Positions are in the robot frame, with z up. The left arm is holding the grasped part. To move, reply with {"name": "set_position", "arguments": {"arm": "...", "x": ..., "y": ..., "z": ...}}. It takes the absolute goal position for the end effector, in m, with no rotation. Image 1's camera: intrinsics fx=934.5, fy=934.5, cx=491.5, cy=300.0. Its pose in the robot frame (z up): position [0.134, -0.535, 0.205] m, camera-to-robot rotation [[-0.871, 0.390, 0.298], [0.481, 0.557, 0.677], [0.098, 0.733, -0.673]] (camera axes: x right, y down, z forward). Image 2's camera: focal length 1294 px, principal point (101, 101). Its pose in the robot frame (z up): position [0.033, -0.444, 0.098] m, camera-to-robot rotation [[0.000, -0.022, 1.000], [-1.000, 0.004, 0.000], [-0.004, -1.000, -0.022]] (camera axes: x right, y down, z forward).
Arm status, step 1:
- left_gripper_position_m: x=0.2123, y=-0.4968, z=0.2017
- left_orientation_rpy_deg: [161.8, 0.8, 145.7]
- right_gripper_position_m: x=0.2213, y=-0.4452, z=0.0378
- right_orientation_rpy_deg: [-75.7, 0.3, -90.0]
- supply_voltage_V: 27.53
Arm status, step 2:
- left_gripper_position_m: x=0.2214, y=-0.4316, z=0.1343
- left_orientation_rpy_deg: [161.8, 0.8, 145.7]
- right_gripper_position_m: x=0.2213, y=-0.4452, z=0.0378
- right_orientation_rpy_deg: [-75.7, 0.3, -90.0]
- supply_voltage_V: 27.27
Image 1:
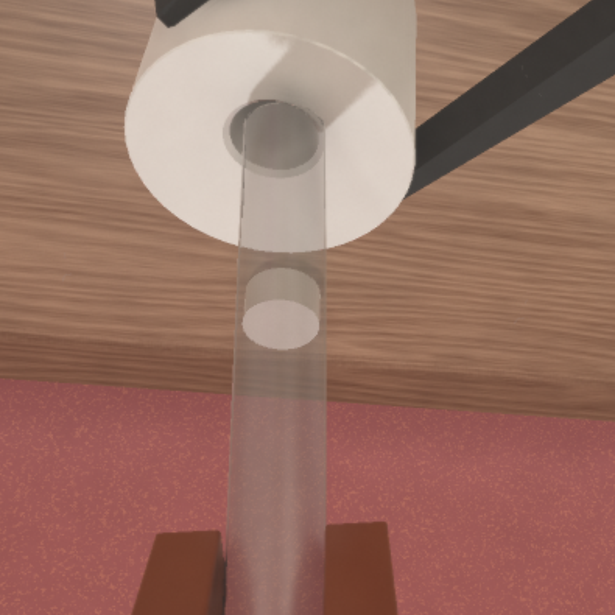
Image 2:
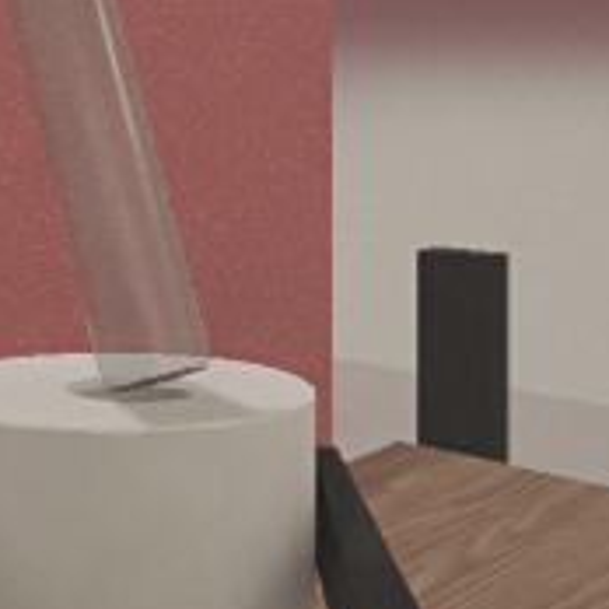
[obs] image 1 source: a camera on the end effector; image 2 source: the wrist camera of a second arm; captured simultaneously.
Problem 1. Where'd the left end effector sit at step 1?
x=0.2123, y=-0.4968, z=0.2017
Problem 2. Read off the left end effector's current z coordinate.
0.1343
